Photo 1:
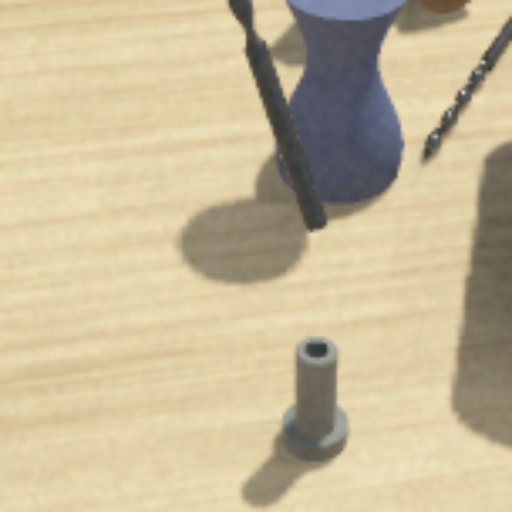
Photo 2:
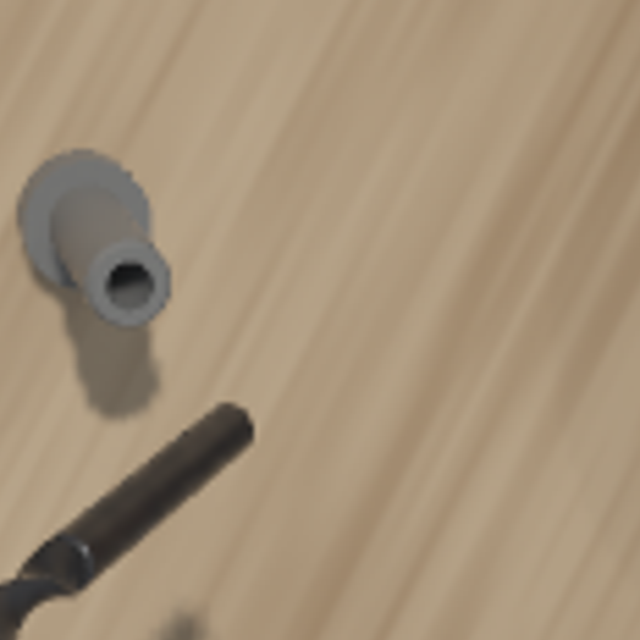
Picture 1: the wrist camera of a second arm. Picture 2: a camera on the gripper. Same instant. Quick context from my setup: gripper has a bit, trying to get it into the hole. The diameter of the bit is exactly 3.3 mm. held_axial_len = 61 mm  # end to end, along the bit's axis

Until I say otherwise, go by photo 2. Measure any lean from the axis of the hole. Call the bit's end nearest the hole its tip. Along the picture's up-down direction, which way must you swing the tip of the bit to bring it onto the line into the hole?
Upward

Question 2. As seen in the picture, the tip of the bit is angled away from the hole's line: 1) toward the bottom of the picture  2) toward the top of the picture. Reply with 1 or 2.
1

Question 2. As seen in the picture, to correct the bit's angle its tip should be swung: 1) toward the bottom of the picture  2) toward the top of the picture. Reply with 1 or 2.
2

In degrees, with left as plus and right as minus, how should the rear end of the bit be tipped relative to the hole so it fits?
-34°

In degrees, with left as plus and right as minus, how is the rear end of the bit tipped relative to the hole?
+34°

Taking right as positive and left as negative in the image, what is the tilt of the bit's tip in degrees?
34°

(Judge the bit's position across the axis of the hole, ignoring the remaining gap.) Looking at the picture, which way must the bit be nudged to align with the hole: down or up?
Up

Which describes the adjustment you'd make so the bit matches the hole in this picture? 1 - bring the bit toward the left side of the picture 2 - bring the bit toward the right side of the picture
1

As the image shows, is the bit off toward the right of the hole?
Yes

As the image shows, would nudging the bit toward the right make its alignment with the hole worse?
Yes
